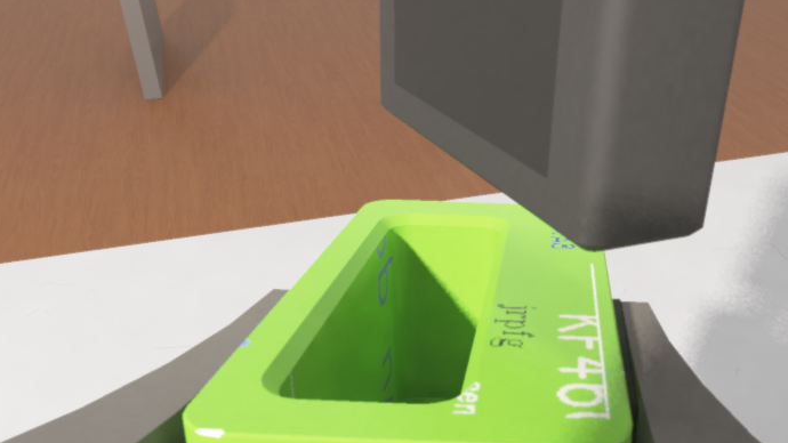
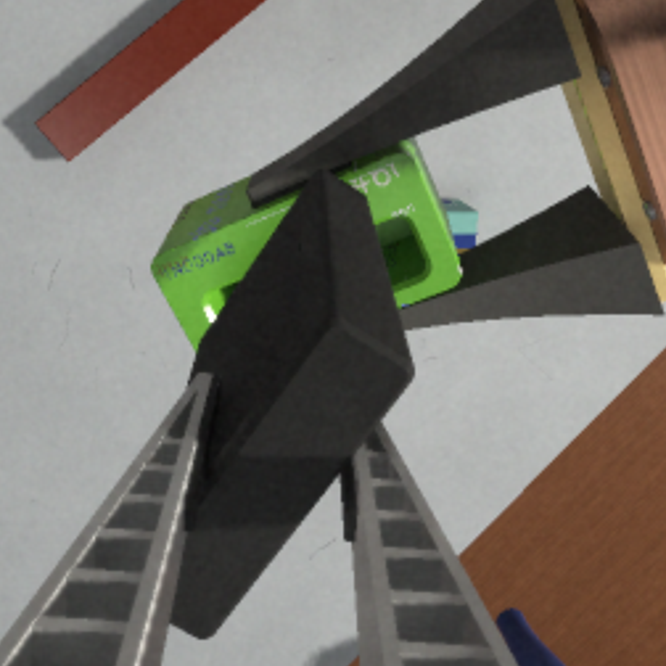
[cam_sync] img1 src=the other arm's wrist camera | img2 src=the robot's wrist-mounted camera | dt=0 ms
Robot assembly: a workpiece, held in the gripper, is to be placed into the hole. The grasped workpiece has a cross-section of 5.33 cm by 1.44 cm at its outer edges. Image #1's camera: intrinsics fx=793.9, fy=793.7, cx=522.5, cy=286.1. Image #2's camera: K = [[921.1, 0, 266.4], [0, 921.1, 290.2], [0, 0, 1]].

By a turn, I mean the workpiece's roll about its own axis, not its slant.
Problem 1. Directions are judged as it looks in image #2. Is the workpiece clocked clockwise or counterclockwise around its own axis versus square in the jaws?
clockwise
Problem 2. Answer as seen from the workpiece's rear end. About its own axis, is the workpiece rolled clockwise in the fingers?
yes
